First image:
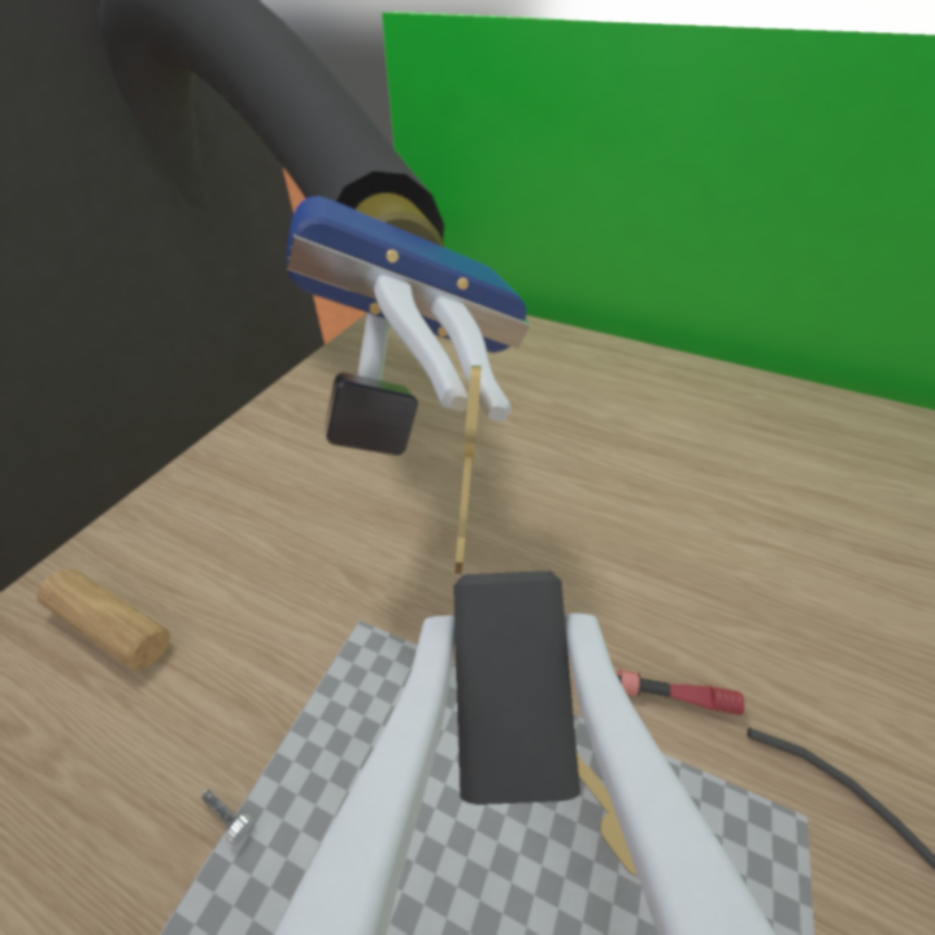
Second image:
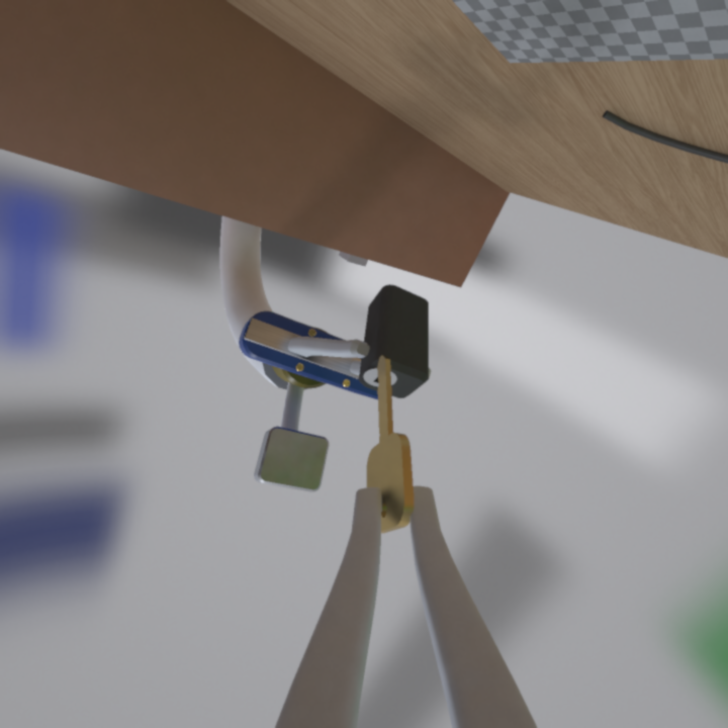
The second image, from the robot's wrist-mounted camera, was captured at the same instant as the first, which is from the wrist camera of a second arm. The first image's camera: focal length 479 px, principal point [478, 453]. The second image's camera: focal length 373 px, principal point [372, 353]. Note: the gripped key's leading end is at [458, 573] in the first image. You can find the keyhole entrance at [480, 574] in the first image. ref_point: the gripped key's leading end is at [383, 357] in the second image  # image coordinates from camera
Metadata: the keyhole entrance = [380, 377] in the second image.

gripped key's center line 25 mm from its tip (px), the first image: [466, 483]
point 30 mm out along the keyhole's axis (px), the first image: [474, 454]
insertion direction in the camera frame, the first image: [0.05, 0.96, -0.27]
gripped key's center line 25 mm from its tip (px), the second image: [385, 421]
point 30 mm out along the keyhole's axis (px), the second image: [373, 449]
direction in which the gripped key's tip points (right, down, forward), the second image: [-0.01, -0.84, 0.54]
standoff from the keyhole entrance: 0.8 mm
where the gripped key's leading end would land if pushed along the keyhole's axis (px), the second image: [383, 355]
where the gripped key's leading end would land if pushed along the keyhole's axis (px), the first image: [458, 576]
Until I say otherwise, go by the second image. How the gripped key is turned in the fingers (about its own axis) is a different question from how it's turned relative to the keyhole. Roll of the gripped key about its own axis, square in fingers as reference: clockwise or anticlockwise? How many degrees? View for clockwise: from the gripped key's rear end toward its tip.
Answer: 27 degrees clockwise
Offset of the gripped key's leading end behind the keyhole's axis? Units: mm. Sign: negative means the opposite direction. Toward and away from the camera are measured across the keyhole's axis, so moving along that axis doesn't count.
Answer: -15.4
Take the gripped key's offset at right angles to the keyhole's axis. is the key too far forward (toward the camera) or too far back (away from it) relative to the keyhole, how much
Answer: too far forward, 15.4 mm
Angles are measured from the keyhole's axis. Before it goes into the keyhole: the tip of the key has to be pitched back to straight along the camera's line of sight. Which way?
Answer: Away from the lens
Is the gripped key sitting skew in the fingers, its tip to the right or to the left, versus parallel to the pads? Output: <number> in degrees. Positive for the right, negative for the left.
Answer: 0
